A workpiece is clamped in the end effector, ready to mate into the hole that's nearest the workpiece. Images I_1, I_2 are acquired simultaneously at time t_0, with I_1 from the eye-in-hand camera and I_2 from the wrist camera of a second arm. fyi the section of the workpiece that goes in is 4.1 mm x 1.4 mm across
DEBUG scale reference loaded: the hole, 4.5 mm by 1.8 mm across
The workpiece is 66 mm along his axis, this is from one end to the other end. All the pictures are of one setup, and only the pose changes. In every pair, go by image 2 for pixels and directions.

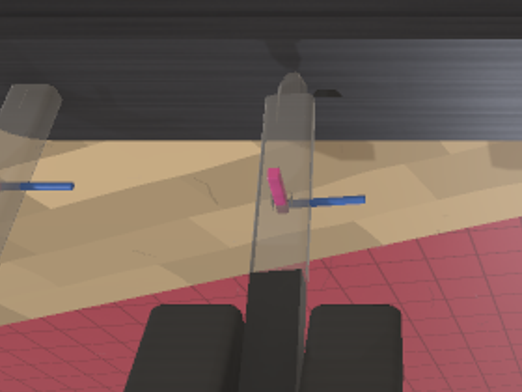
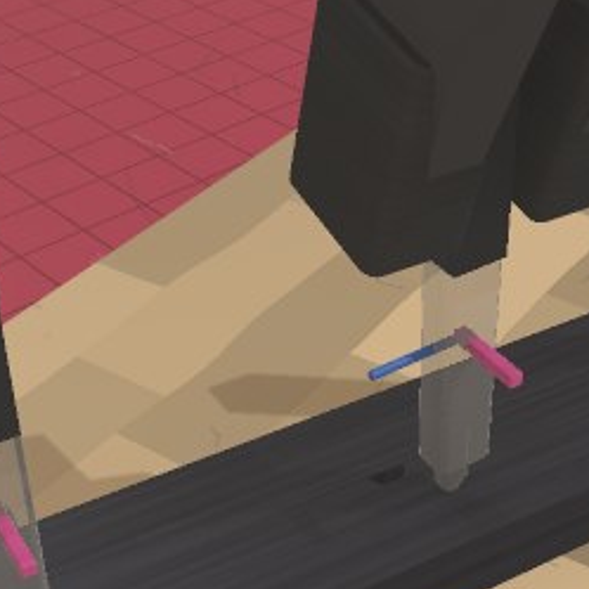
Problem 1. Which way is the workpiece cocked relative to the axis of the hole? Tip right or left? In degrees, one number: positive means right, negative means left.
+3
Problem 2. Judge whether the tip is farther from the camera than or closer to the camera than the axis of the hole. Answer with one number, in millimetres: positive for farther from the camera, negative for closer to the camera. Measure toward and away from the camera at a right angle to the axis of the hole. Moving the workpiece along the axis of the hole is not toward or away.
-2
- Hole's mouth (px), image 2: (389, 475)

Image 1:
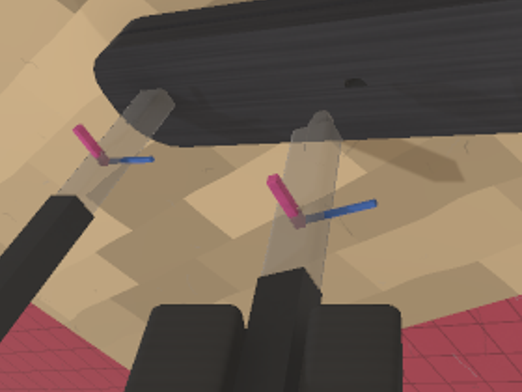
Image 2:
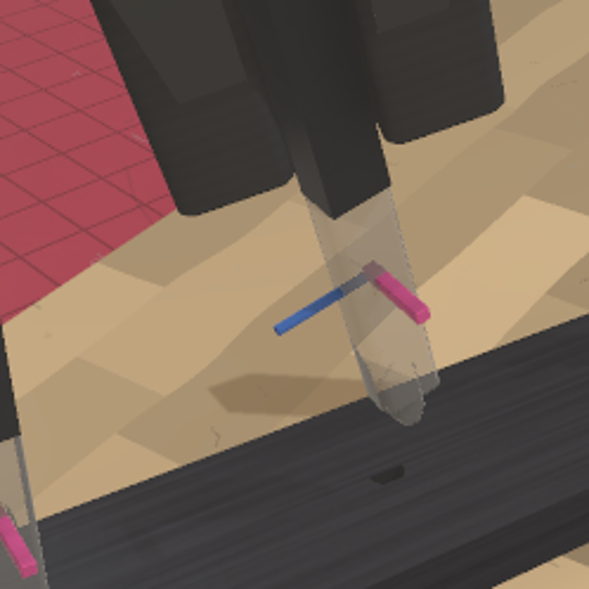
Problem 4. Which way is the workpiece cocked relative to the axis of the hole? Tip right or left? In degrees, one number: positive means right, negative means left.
+14
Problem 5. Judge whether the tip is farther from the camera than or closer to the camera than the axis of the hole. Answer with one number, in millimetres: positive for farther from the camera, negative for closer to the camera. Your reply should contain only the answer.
-3
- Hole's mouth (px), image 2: (389, 475)

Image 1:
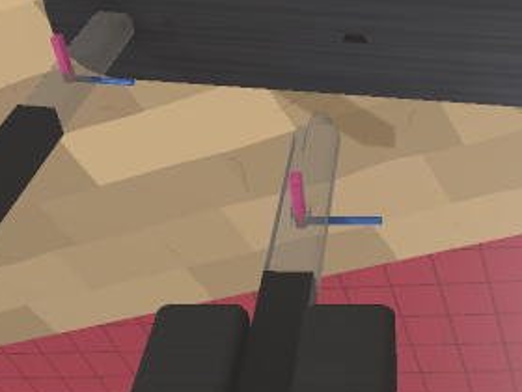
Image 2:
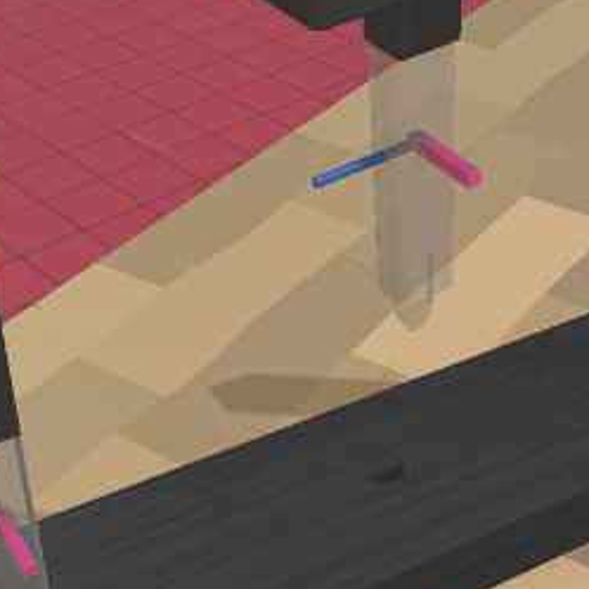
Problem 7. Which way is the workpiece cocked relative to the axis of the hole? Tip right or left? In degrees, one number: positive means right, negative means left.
+5
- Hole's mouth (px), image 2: (389, 475)

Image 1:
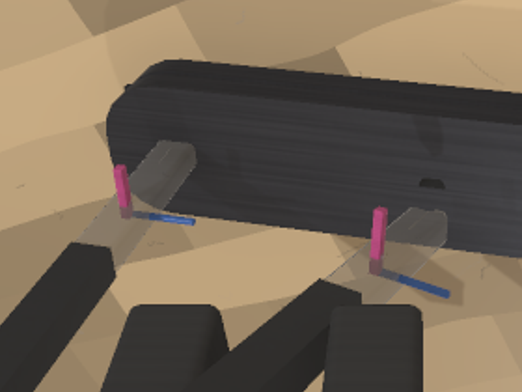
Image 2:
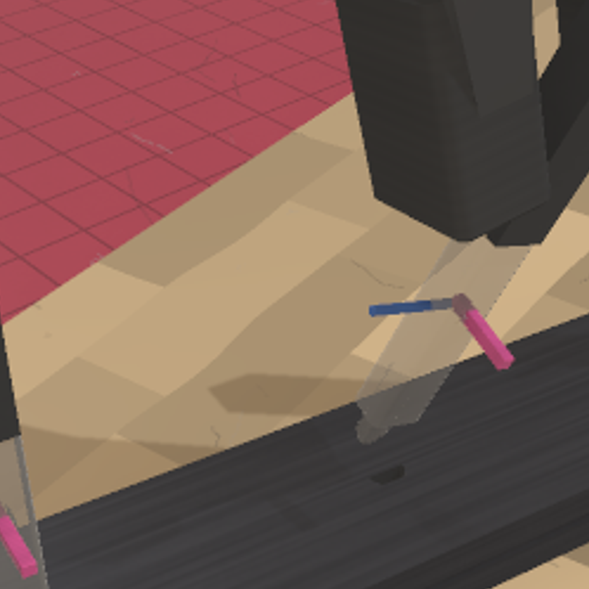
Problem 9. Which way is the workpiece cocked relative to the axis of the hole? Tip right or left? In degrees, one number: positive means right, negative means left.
-22
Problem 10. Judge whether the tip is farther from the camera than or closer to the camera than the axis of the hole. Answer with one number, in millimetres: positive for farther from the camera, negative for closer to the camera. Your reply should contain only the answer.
0
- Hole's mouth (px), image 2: (389, 475)

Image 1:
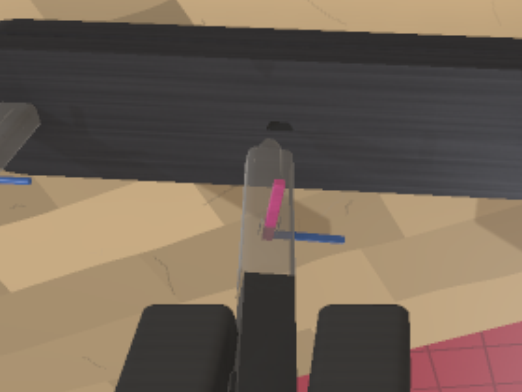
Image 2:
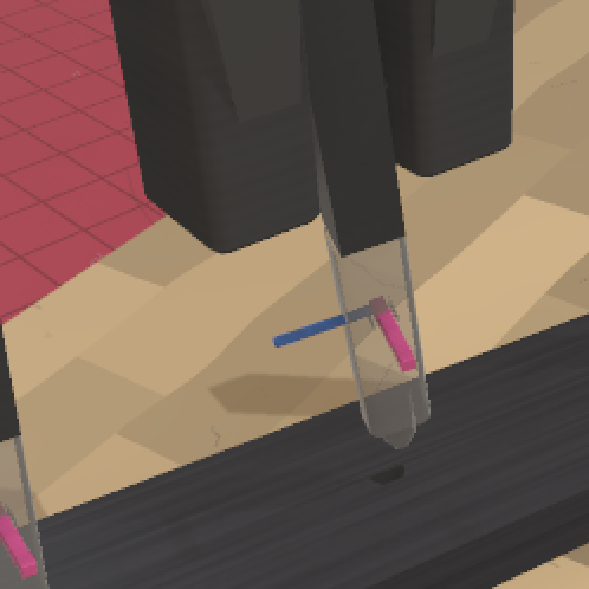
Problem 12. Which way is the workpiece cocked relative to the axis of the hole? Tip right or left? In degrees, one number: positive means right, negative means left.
+9
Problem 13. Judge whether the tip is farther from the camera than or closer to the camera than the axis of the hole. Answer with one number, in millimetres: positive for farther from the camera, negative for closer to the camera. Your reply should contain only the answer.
-1
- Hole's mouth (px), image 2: (389, 475)

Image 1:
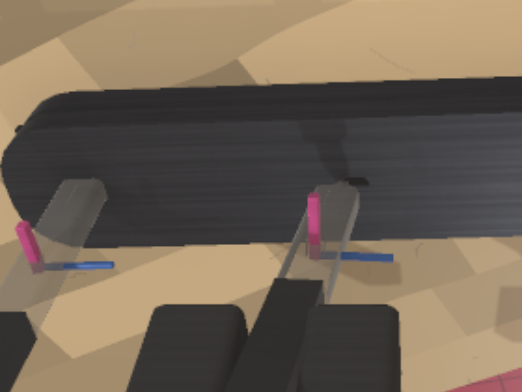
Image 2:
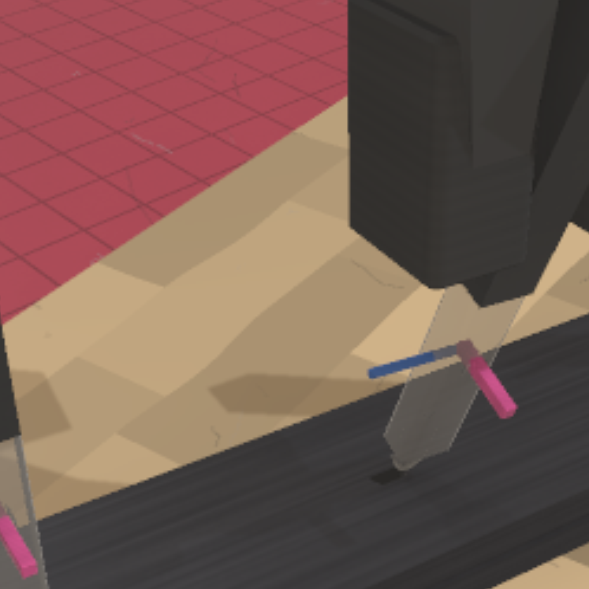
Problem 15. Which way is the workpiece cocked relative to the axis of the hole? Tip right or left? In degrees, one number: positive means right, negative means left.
-12
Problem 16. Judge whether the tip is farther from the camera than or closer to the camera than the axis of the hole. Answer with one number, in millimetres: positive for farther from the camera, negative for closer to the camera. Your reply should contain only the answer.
+1
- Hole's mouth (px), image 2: (389, 475)
